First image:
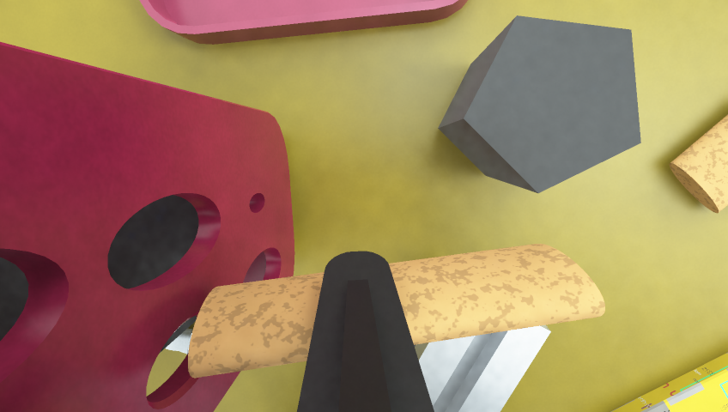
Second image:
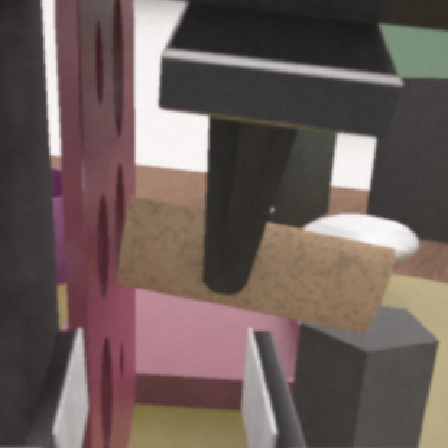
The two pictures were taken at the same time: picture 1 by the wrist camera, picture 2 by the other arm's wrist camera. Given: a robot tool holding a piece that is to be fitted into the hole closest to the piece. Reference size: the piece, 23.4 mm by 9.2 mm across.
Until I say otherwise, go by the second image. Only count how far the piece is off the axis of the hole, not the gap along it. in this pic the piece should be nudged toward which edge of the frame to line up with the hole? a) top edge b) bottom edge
b
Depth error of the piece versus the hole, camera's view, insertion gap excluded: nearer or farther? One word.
farther
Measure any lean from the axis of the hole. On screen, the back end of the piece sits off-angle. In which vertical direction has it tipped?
Down
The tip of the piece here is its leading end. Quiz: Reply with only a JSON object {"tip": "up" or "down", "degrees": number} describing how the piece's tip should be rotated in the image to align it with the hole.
{"tip": "down", "degrees": 8}
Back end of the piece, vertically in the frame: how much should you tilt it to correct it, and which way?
8°, up
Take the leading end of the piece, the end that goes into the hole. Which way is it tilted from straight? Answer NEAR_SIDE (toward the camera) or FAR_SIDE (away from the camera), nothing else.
NEAR_SIDE
